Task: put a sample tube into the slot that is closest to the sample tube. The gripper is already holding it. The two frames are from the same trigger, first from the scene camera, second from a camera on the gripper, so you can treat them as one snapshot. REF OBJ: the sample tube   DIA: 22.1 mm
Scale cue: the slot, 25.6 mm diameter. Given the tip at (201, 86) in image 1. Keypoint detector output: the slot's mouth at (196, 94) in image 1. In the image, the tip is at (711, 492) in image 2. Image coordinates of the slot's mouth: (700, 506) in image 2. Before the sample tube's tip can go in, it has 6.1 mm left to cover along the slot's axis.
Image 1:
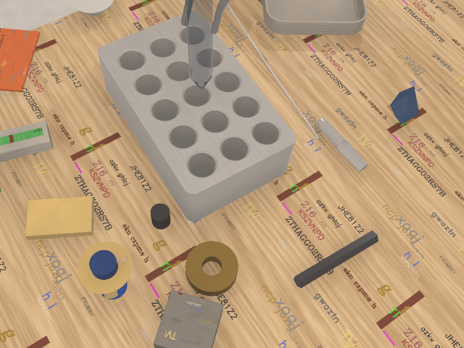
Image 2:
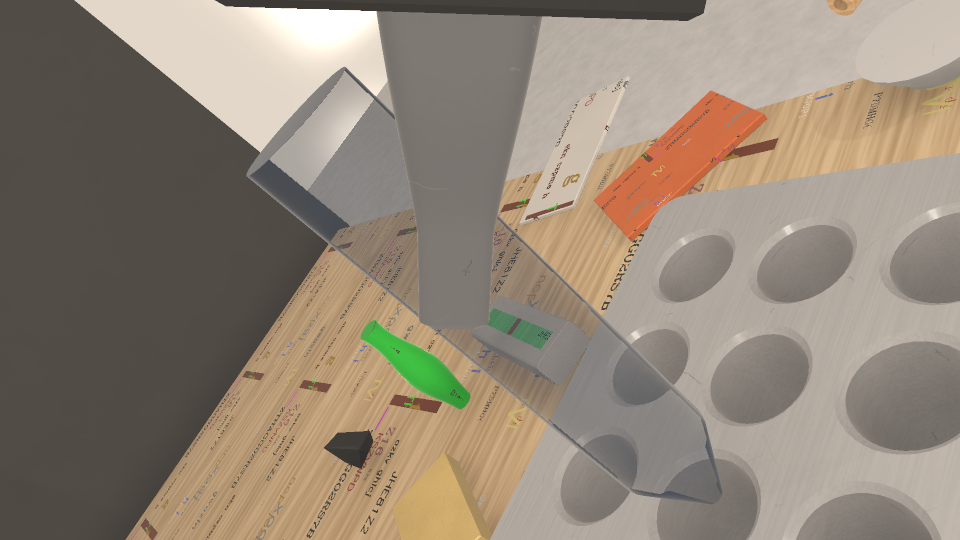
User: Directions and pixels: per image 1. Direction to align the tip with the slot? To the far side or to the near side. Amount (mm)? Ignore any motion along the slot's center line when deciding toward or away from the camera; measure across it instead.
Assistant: near side, 4.7 mm
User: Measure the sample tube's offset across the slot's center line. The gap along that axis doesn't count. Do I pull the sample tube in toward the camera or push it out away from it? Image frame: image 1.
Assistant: Pull it in toward the camera, 4.7 mm.
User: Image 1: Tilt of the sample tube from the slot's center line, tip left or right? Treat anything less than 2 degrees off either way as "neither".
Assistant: neither
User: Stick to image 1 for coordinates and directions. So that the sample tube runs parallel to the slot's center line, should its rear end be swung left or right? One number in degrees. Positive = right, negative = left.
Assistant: 1
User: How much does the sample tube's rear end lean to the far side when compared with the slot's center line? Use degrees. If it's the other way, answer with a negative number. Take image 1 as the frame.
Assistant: 1
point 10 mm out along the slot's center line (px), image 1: (196, 88)
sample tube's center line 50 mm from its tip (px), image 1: (200, 51)
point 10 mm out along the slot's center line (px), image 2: (675, 486)
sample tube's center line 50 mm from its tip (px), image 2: (567, 364)
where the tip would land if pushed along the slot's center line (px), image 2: (725, 505)
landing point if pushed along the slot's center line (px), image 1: (201, 90)
